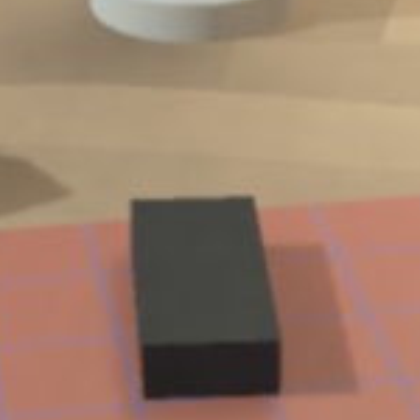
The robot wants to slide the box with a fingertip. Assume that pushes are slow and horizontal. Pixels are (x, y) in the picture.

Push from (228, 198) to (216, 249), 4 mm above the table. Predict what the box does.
It slides along with almost no turn.
